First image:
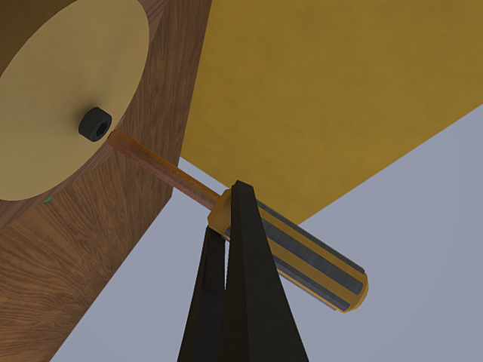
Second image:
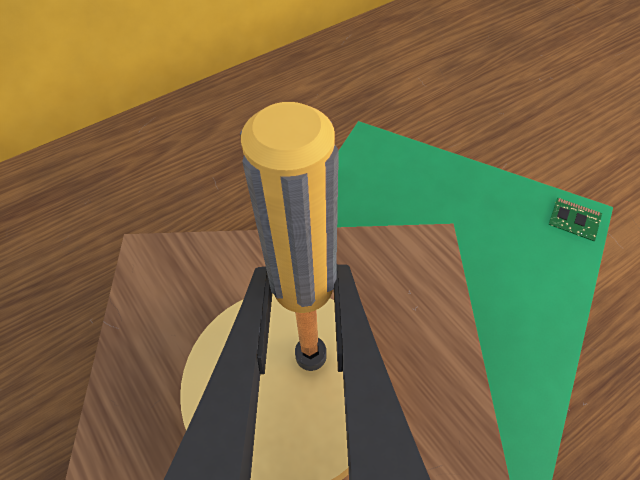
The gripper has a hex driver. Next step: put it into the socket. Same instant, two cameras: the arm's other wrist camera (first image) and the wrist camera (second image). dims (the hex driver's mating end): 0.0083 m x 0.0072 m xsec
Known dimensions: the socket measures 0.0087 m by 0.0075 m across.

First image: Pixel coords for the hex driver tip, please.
(111, 135)
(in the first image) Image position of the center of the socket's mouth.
(102, 128)
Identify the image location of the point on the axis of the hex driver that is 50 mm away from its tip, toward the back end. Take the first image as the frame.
(204, 195)
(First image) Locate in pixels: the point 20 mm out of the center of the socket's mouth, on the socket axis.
(139, 152)
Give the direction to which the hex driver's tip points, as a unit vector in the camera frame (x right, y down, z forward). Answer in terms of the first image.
[-0.84, -0.55, -0.02]
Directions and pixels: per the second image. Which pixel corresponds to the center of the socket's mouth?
(310, 350)
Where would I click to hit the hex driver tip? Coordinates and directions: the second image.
(309, 347)
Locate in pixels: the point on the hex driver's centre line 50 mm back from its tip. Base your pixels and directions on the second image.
(304, 297)
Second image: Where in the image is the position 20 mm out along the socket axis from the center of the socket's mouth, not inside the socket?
(308, 333)
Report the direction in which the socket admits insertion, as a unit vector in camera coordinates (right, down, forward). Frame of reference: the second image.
[0.01, 0.55, 0.84]
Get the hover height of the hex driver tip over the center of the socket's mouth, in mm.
5.6 mm
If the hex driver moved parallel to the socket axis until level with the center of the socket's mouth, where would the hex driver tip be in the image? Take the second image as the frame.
(310, 351)
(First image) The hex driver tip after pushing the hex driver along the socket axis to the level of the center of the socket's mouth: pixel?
(101, 128)
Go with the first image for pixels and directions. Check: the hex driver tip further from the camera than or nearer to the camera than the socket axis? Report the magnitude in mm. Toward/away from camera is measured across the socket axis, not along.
nearer, 0.7 mm
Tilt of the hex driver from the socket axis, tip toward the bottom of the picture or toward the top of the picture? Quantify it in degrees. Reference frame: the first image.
0°
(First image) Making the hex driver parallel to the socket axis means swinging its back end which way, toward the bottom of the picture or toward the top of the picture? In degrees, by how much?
0°
